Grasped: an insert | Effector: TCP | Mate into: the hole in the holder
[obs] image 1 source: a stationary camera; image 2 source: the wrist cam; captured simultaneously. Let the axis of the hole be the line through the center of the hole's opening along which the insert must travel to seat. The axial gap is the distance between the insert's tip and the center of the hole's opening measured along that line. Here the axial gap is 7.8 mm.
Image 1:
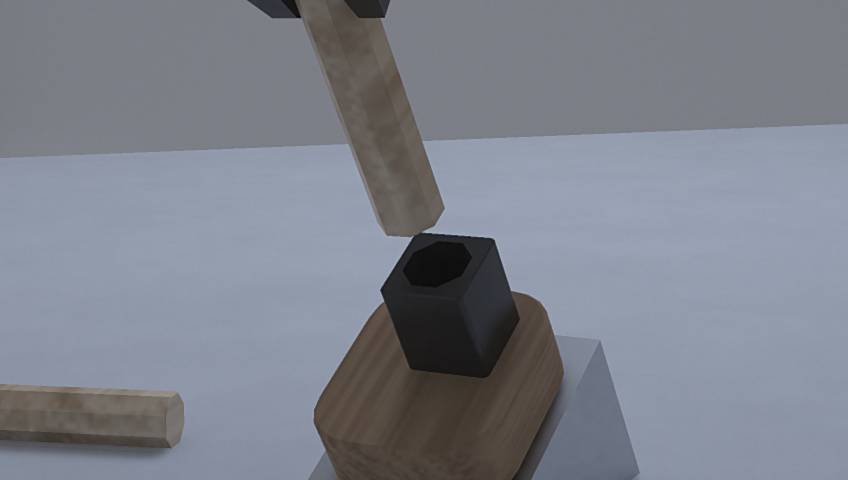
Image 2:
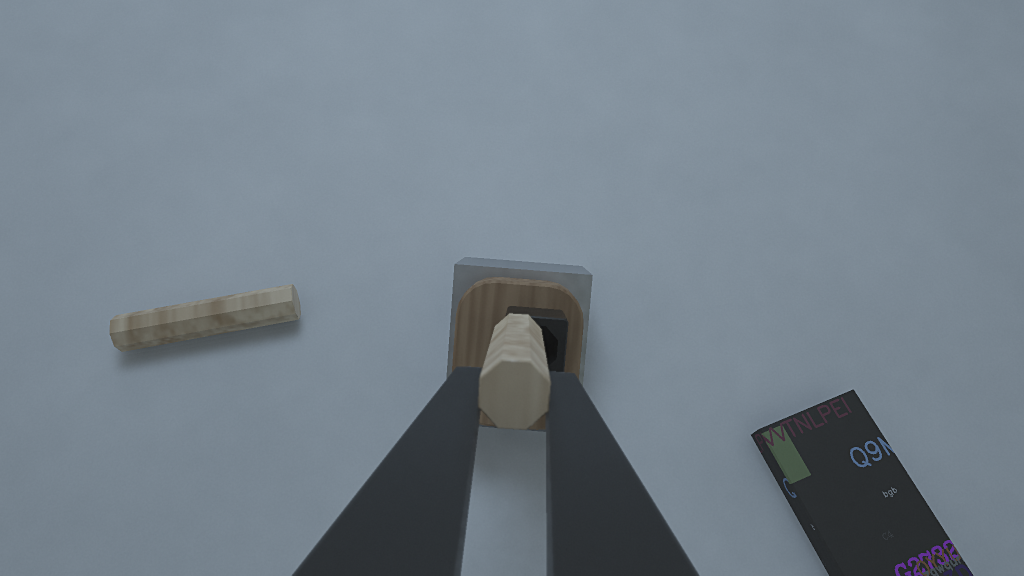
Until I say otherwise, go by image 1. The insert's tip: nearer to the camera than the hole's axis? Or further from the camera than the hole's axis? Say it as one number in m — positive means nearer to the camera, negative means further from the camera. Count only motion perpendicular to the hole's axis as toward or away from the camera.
-0.006

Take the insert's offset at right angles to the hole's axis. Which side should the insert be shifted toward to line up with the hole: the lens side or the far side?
the lens side

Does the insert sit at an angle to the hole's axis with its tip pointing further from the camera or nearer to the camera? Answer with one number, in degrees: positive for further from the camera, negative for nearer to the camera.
0
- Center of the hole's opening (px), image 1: (437, 263)
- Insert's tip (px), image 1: (411, 216)
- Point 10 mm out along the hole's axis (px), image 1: (422, 223)
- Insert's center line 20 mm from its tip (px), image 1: (381, 131)
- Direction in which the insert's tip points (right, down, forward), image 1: [0.27, 0.76, 0.60]
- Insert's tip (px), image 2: (517, 336)
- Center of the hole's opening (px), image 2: (534, 348)
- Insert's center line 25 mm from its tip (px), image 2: (516, 354)
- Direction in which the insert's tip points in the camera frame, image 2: [0.02, -0.09, 1.00]
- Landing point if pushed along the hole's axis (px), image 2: (517, 332)
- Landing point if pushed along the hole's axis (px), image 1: (422, 248)
